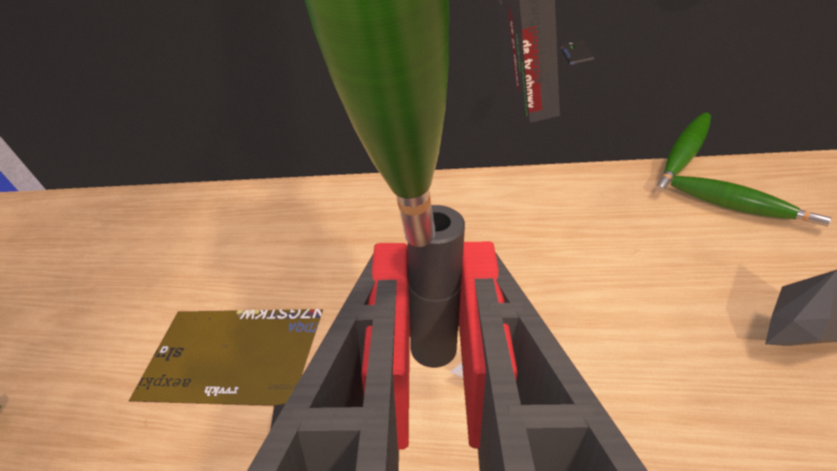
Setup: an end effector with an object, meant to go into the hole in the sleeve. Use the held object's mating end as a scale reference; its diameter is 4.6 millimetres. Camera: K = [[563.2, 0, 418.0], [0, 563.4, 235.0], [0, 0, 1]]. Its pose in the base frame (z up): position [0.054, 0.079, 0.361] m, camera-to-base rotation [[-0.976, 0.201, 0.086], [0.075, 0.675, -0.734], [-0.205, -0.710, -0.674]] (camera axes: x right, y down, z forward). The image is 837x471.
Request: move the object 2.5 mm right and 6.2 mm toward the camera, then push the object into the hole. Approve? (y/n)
No. That move goes the wrong way. Tilt the object's tail end 5 deg right and 14 deg away from the camera, pivoting on its leading end. Move the object 2.5 mm right and 6.2 mm away from the camera. Then guide it straight in.

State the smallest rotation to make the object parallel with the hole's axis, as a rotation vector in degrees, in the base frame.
[13, -6, 3]

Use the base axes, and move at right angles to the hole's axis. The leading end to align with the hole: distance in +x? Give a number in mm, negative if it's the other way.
-3.0

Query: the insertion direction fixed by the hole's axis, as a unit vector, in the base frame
[0.20, 0.00, -0.98]

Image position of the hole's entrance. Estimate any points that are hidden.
(436, 221)

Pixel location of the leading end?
(420, 234)

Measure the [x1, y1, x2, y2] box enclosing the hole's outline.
[421, 212, 451, 231]

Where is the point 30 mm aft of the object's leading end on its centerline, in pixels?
(391, 77)

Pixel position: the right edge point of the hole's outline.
(451, 221)

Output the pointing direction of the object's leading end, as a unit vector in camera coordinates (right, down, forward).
[0.10, 0.54, 0.83]

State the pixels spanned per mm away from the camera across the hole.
4.1

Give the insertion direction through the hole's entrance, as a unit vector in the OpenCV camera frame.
[0.01, 0.74, 0.68]

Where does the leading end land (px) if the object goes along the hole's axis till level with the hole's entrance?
(420, 248)

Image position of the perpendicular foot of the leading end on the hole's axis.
(436, 207)
